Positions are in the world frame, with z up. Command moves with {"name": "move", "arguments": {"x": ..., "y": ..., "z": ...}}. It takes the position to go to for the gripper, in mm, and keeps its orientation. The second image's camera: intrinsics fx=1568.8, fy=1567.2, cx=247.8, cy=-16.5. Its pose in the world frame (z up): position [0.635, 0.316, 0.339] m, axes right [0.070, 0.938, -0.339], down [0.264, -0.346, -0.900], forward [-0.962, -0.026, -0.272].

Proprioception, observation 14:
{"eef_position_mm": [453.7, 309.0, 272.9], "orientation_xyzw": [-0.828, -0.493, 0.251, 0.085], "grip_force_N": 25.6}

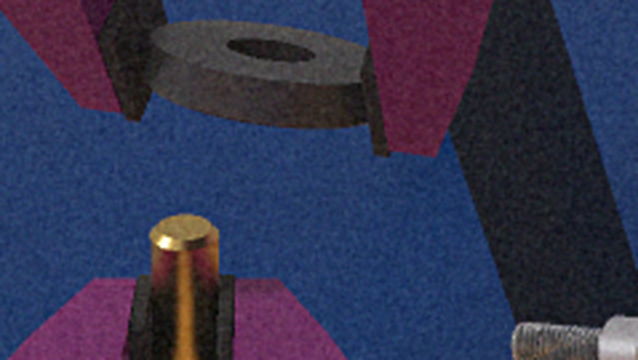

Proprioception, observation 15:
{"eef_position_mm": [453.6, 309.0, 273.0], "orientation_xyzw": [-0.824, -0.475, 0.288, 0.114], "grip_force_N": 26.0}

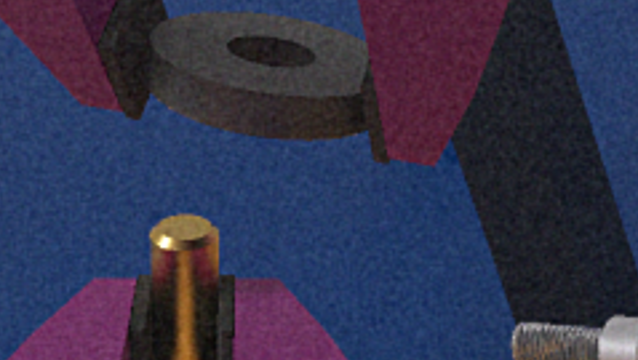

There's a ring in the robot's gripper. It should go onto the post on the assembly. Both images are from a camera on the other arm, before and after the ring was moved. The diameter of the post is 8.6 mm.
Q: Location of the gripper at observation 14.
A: [453.7, 309.0, 272.9]

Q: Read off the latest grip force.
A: 26.0 N

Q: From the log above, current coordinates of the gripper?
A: [453.6, 309.0, 273.0]
